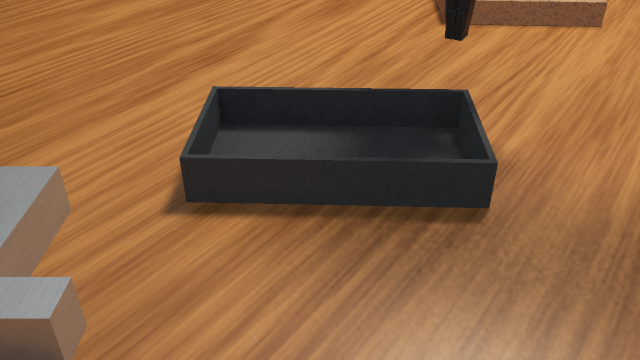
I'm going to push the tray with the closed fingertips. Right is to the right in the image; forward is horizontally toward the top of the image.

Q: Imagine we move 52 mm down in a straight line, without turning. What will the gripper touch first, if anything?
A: Nothing
